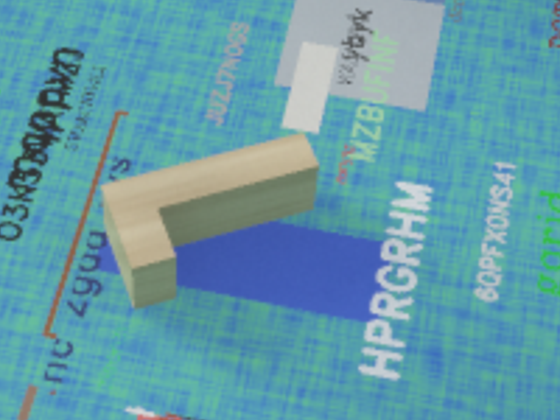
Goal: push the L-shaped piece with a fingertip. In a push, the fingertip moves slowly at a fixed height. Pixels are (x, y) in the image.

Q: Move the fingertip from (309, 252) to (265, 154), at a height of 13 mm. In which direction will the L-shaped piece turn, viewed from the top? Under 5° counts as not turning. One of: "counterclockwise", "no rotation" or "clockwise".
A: counterclockwise
